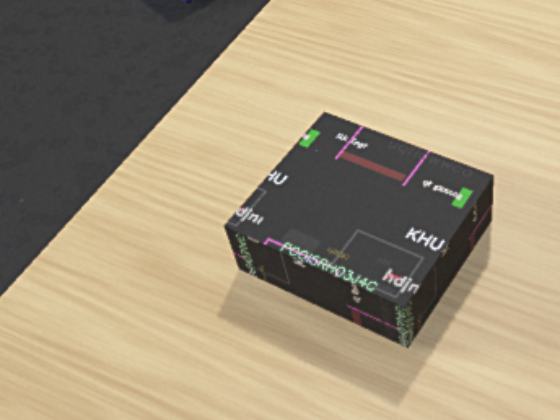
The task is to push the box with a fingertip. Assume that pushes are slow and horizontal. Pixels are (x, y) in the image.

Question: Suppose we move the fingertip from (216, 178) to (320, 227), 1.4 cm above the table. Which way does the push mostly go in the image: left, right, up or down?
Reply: right

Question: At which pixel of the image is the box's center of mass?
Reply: (363, 223)

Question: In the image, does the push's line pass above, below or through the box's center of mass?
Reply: Below it

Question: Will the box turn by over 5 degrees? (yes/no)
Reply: yes
